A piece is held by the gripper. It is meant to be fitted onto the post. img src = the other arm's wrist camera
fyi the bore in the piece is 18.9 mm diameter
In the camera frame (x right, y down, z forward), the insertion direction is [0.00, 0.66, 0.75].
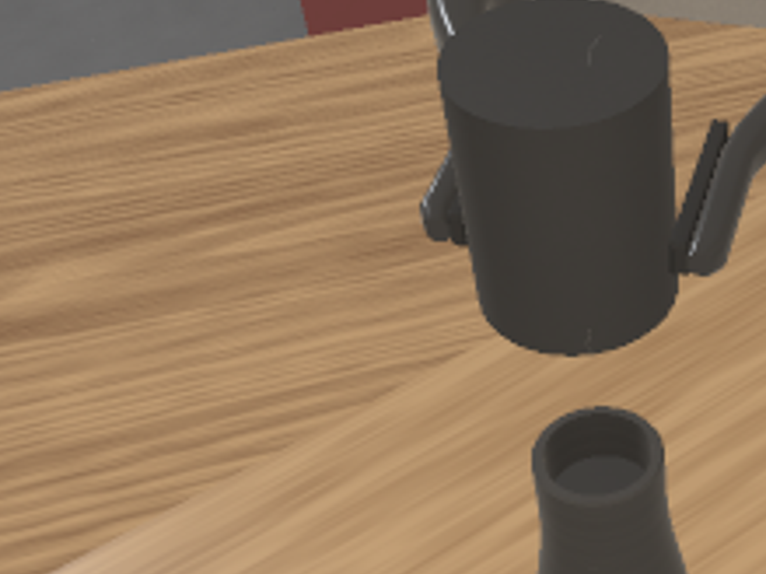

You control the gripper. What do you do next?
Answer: It's lined up and straight, so push it straight on.
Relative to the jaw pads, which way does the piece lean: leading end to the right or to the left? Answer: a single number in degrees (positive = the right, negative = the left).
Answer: 0
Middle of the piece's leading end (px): (578, 287)
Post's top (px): (597, 453)
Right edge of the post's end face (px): (663, 445)
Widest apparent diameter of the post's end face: 134 px
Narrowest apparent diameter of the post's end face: 99 px
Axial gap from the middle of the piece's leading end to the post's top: 29.5 mm
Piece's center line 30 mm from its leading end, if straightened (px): (554, 68)
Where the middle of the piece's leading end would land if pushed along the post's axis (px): (597, 453)
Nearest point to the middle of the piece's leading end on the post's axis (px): (578, 287)
